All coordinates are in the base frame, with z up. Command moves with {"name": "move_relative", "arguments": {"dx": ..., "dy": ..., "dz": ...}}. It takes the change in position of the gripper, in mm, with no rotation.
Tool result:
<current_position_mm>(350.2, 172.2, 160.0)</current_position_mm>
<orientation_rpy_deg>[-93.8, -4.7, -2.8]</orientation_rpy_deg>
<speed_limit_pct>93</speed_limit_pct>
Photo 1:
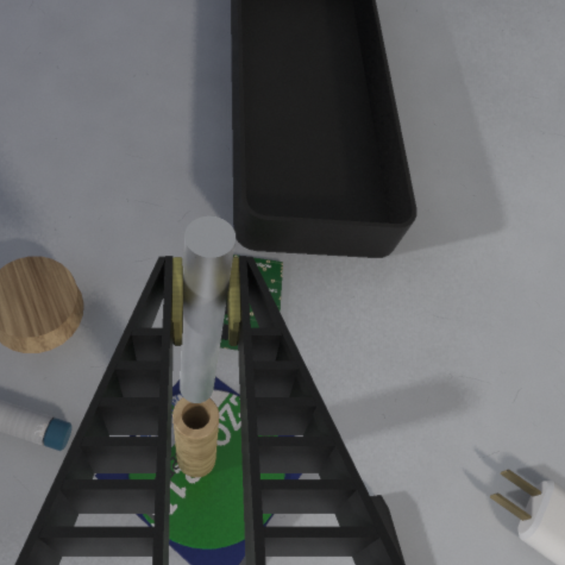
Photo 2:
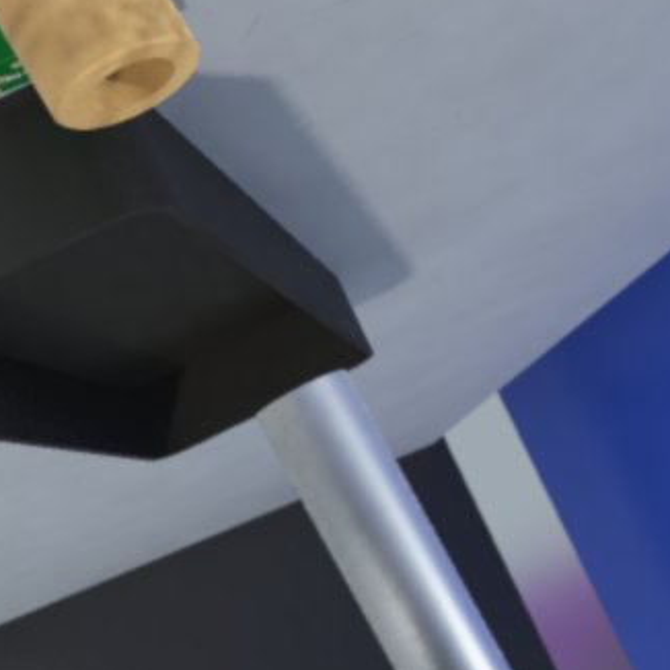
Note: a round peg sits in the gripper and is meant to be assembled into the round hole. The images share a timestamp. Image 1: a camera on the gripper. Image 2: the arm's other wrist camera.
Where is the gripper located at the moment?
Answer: (350.2, 172.2, 160.0)
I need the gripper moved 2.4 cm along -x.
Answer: {"name": "move_relative", "arguments": {"dx": -24.0, "dy": 0.0, "dz": 0.0}}
